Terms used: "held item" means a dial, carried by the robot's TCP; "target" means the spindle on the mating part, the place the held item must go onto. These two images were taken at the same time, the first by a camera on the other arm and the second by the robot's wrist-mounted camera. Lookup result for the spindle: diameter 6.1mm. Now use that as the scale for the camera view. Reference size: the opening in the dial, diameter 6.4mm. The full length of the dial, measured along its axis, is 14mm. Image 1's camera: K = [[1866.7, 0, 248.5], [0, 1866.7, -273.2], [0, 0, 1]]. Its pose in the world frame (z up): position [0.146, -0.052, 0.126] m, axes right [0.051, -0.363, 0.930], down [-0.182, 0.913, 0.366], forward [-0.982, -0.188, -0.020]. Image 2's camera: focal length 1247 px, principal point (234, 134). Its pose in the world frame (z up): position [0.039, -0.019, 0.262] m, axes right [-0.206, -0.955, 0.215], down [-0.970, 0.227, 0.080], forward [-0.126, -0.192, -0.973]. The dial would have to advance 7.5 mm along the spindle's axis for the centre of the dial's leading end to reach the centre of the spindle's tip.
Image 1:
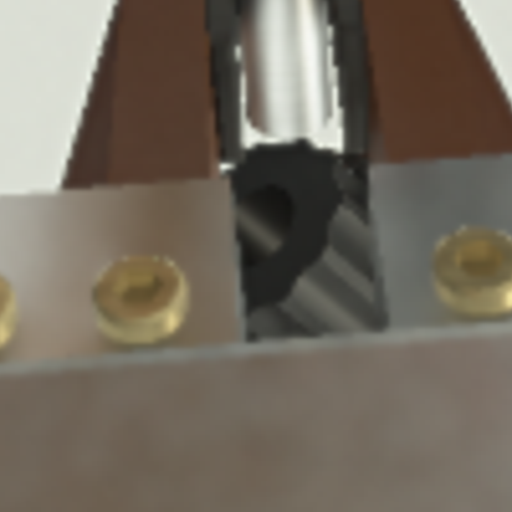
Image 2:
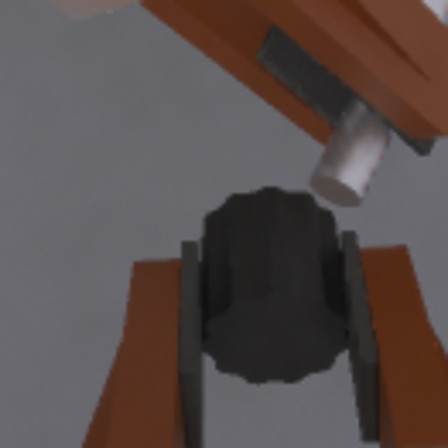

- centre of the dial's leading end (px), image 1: (256, 226)
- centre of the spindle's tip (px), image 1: (289, 109)
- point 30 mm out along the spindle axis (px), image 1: (312, 406)
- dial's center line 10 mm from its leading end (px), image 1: (338, 294)
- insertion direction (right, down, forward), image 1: [-0.07, -0.86, -0.50]
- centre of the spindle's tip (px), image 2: (335, 191)
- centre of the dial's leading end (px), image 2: (268, 234)
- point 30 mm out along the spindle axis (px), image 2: (212, 446)
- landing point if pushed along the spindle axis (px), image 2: (297, 176)
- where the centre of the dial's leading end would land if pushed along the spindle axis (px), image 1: (249, 145)
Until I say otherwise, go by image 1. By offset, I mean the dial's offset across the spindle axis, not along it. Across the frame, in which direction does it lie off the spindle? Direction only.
left
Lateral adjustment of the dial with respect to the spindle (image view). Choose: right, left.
Right
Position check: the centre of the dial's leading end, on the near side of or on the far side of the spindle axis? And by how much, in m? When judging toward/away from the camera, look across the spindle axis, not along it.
near side, 0.0032 m
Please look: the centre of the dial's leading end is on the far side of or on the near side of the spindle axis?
near side
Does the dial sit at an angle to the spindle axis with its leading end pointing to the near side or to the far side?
near side
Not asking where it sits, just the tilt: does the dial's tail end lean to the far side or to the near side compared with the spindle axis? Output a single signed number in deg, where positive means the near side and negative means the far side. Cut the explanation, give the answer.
-6.4
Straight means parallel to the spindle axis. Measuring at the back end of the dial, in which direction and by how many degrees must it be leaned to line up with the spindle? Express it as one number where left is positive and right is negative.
+32.9°
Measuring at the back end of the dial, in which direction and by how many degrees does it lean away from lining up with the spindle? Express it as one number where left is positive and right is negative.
-32.9°
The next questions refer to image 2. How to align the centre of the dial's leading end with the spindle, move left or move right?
right
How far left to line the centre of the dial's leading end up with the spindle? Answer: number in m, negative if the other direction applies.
-0.0043
